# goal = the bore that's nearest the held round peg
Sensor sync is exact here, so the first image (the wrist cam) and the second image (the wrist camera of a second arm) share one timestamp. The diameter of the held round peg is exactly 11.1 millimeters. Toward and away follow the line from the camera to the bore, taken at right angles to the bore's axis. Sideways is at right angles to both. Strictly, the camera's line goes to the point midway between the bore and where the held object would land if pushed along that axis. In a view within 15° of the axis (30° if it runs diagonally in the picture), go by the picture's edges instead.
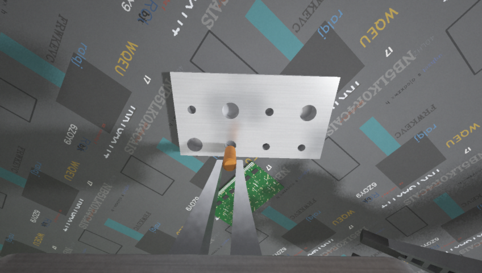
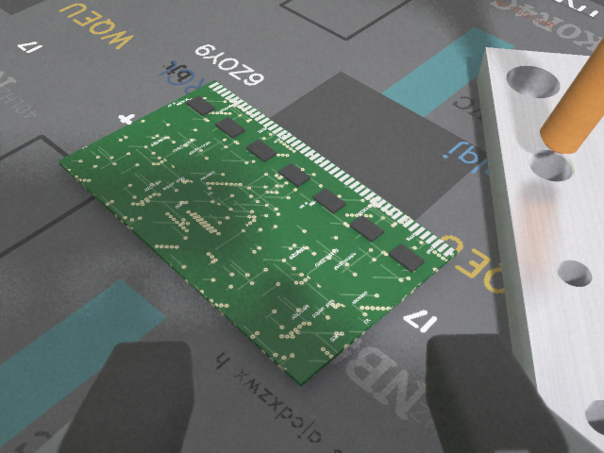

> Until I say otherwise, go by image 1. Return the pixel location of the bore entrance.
[230, 145]

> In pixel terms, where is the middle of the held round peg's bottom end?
[230, 150]

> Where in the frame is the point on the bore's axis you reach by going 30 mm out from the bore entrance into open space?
[228, 160]

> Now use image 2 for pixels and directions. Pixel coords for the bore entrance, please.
[551, 165]

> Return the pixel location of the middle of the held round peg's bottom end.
[556, 142]

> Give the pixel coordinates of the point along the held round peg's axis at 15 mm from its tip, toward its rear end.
[586, 101]

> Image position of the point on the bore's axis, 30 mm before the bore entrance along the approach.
[586, 75]

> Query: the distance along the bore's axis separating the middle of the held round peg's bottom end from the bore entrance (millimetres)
8.5

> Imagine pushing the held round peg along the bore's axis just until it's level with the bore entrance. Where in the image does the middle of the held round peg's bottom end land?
[547, 165]

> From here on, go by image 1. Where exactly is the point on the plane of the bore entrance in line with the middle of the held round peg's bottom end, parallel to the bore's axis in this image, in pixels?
[230, 146]
